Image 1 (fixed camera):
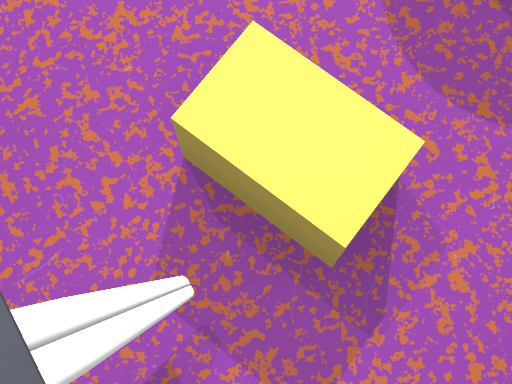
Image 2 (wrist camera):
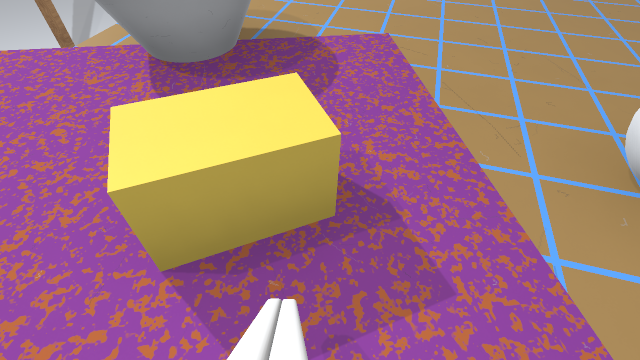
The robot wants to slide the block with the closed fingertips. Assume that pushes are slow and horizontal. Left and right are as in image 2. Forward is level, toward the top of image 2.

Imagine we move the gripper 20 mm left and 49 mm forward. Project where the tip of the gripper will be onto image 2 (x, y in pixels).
(240, 183)

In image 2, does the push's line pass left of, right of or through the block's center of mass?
Through it

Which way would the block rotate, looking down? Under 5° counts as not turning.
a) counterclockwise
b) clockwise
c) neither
c

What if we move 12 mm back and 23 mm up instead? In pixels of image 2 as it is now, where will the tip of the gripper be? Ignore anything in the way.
(270, 313)

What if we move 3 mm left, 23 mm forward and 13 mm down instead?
(280, 260)

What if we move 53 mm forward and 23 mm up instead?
(289, 131)

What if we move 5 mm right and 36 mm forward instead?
(303, 210)

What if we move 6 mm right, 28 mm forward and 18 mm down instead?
(305, 253)
